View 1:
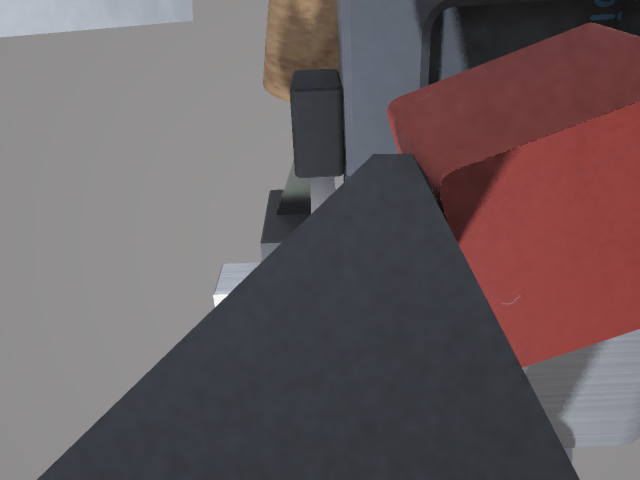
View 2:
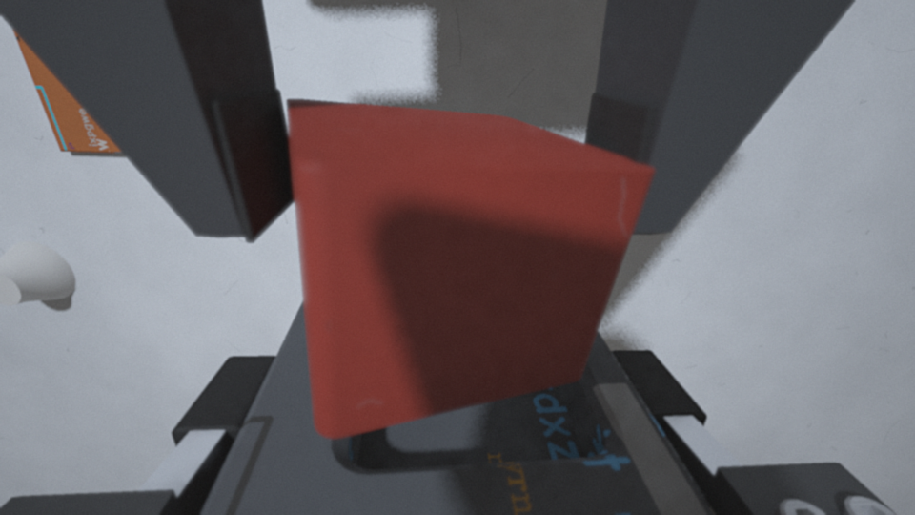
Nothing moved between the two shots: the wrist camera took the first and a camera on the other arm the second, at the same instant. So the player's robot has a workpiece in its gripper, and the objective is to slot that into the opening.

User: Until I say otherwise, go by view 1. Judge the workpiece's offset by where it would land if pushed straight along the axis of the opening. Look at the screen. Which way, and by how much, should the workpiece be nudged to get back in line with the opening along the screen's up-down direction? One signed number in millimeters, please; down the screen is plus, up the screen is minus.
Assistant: -4.2 mm
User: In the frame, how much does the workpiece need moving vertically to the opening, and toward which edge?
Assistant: 4.2 mm, toward the top edge
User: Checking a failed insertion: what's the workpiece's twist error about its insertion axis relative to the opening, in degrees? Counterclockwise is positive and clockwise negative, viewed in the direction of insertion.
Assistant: 16.8°
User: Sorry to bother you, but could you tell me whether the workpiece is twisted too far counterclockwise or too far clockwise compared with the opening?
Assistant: Counterclockwise
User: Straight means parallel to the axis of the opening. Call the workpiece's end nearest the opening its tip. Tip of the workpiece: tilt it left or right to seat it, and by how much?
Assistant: Right by 4.5°
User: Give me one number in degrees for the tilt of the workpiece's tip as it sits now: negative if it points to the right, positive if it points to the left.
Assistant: +4.5°
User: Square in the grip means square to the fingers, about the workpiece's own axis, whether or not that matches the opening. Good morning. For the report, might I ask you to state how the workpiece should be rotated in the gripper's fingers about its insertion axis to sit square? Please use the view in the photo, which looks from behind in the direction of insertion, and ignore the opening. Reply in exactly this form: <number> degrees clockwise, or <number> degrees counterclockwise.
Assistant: 19.2 degrees clockwise
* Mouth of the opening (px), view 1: (530, 113)
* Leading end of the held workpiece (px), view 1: (507, 158)
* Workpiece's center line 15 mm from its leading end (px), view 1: (548, 197)
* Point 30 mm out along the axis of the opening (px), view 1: (609, 182)
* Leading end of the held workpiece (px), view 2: (427, 320)
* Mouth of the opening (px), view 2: (469, 358)
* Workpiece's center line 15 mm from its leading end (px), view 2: (436, 232)
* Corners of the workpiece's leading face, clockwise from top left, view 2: (300, 274), (482, 260), (589, 378), (315, 443)
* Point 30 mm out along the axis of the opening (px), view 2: (480, 198)
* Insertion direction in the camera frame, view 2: [-0.04, 0.88, 0.48]
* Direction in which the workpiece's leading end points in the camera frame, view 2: [-0.12, 0.88, 0.47]
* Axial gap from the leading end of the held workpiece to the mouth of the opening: 11.4 mm
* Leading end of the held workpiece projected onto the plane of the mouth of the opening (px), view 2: (427, 374)
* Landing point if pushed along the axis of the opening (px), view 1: (487, 135)
